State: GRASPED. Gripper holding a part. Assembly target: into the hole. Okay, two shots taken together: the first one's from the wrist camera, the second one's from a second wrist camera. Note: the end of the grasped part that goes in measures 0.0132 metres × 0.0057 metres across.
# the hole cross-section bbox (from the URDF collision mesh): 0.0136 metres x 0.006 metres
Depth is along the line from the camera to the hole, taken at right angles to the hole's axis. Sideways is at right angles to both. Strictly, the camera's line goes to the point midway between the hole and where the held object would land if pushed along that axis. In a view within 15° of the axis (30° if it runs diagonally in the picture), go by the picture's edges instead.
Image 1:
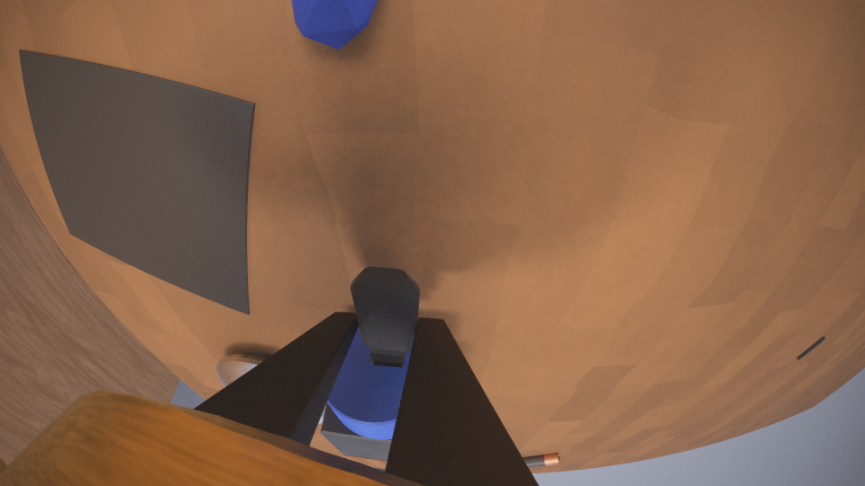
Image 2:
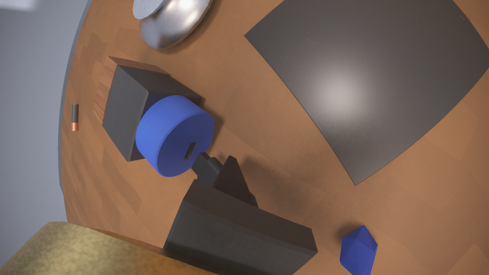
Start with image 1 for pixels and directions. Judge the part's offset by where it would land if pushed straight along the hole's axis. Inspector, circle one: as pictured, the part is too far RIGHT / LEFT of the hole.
Right

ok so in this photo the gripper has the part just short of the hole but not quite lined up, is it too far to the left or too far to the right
too far to the right

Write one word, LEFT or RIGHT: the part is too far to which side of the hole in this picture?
RIGHT

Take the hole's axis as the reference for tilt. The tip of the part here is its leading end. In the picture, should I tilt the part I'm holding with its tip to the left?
No

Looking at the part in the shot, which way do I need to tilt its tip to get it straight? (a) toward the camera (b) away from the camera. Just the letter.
a
